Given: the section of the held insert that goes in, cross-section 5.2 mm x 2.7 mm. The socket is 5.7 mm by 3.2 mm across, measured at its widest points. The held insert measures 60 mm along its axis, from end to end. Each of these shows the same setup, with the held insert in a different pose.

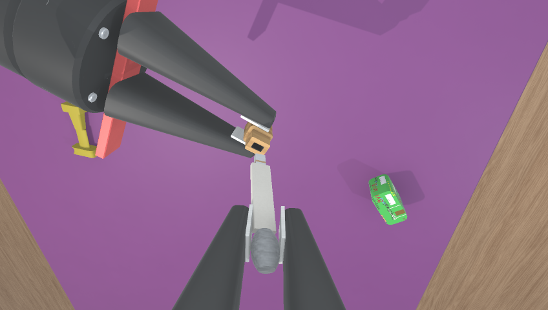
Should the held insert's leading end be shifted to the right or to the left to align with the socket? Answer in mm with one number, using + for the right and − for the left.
-1
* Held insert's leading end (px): (259, 156)
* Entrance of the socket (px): (257, 147)

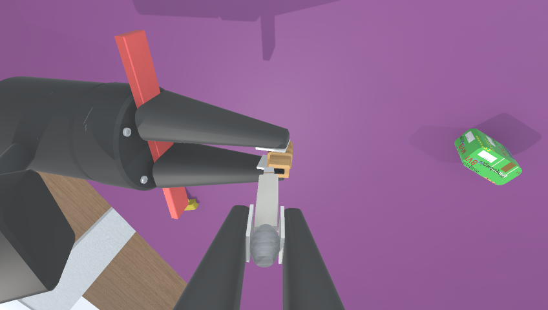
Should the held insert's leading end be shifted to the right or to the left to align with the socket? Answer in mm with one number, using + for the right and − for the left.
5
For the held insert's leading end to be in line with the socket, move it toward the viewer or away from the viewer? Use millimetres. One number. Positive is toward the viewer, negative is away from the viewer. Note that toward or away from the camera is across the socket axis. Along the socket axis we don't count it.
-3
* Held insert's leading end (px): (269, 169)
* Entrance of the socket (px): (278, 171)

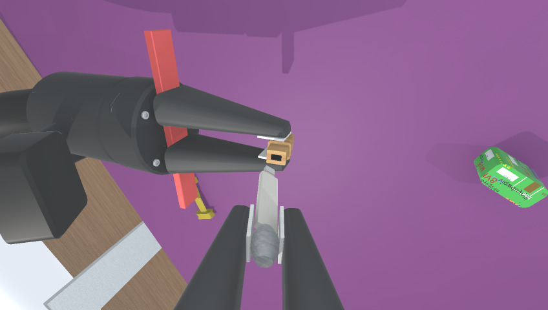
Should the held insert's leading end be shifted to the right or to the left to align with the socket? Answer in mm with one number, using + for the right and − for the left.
1
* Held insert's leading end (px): (269, 169)
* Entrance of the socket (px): (276, 157)

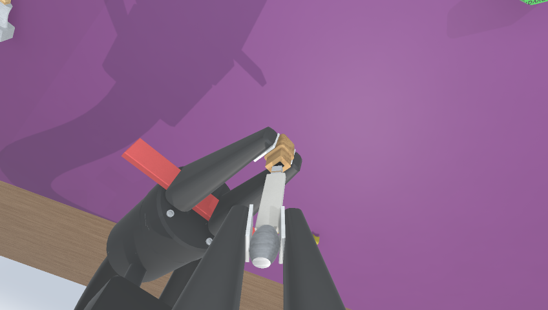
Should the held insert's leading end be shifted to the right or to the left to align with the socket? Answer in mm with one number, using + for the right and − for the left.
0
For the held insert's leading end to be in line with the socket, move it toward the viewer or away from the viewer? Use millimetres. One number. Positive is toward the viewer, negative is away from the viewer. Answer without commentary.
0
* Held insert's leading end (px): (277, 167)
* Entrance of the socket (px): (277, 166)
